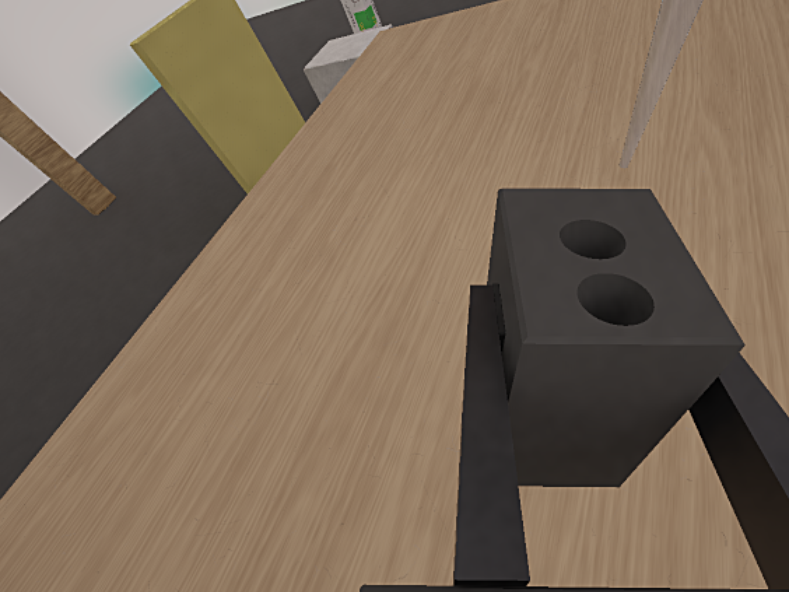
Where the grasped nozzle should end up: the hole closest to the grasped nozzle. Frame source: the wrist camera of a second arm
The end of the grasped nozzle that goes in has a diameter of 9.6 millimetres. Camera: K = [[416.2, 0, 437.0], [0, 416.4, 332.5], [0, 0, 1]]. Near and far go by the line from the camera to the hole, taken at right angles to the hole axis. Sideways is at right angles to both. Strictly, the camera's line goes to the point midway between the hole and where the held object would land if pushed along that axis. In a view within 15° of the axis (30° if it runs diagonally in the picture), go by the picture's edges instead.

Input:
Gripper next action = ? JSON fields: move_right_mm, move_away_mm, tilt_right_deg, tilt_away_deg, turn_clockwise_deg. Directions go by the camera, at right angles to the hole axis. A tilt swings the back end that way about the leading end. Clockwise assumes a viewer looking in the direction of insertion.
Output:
{"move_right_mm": -1.3, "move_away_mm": 1.8, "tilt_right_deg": 0, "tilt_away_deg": 0, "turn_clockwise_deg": 0}
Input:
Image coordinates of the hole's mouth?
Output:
(592, 238)
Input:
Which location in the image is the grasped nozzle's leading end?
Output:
(623, 166)
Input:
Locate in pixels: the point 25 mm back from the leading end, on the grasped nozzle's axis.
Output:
(670, 32)
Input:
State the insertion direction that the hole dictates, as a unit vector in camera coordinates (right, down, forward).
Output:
[0.00, 0.65, 0.76]
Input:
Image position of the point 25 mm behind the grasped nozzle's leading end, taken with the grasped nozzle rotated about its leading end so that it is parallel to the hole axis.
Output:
(670, 32)
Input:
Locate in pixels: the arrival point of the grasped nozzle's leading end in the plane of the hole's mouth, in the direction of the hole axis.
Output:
(596, 243)
